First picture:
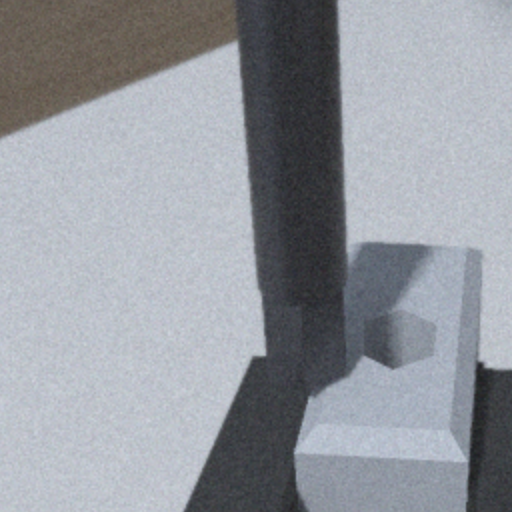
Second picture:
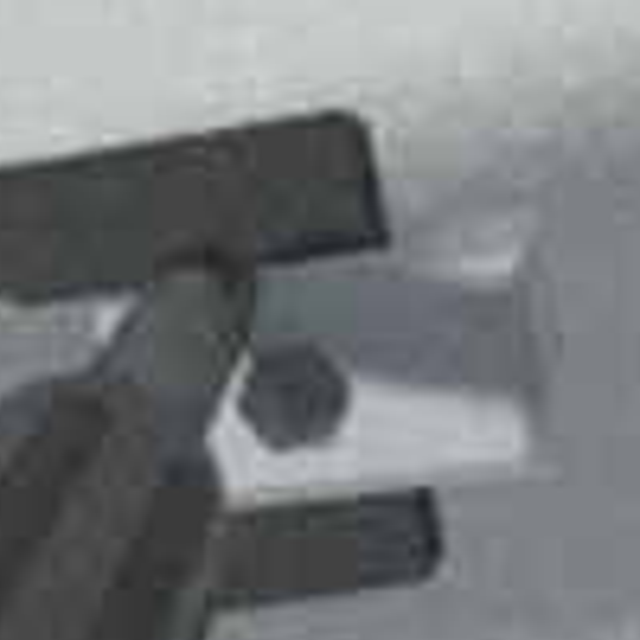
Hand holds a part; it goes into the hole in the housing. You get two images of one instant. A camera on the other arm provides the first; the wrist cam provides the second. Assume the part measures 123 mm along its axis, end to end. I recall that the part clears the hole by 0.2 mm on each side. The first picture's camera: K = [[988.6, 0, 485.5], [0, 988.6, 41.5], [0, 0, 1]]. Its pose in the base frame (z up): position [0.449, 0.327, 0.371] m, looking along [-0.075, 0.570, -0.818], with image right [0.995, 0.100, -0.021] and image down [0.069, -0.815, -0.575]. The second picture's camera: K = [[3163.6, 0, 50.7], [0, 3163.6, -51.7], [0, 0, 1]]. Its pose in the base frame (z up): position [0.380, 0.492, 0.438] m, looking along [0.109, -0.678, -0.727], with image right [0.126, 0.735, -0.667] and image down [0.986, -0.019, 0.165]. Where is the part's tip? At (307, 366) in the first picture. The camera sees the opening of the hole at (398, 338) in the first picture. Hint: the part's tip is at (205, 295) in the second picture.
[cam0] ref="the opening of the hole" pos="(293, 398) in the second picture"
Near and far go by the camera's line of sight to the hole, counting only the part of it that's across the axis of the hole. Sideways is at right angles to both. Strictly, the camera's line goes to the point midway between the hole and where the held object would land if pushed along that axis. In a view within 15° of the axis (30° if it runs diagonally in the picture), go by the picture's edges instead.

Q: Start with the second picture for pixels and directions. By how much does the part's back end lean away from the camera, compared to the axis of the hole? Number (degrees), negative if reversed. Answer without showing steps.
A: -2
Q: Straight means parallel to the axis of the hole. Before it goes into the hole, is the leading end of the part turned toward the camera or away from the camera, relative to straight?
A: away
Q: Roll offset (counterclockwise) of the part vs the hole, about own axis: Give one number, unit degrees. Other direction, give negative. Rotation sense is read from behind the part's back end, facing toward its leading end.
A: 9
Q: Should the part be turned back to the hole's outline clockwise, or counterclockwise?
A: clockwise
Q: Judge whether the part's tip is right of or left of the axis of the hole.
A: left
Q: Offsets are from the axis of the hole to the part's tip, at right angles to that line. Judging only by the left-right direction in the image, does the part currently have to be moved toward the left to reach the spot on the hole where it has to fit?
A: No
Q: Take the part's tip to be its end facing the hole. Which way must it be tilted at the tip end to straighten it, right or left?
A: right
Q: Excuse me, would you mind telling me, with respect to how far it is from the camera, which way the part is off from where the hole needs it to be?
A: Too near the camera
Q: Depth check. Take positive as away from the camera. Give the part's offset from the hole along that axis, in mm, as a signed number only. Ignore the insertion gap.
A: -3.0
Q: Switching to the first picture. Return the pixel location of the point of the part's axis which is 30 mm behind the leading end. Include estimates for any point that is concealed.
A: (291, 75)
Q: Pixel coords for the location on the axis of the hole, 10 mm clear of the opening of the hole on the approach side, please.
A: (397, 255)
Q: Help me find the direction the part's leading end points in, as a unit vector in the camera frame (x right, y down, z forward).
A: [-0.02, 0.92, 0.38]
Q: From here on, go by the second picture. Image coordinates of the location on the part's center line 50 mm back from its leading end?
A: (90, 508)
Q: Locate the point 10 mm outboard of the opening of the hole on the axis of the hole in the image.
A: (271, 440)
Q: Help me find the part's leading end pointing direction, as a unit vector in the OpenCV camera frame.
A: [0.17, -0.12, 0.98]
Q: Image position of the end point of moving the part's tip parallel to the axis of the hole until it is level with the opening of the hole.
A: (206, 294)
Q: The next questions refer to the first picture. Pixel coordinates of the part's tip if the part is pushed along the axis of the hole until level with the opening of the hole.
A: (308, 368)
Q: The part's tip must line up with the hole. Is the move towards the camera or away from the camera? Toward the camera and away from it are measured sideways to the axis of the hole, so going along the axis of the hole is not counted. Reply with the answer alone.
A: away
